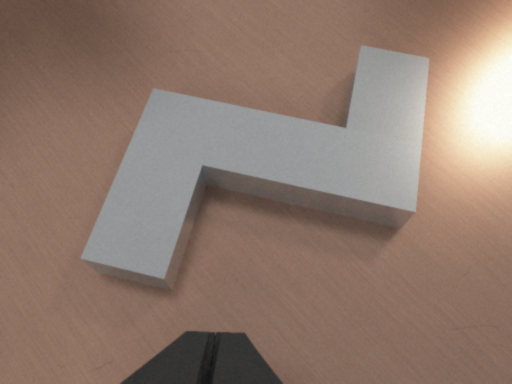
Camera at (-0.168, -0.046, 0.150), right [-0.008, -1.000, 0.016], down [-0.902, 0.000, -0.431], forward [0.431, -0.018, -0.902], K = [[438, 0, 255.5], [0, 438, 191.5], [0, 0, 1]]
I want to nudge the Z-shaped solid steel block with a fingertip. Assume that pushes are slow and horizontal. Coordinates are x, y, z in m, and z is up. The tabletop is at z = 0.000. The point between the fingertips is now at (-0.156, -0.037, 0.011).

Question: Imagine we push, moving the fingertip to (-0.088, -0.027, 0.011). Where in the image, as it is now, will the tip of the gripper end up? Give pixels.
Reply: (194, 159)

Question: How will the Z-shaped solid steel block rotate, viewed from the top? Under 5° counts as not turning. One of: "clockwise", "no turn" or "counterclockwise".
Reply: clockwise

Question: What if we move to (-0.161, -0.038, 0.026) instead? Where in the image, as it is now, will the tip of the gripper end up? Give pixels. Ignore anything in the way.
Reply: (216, 374)
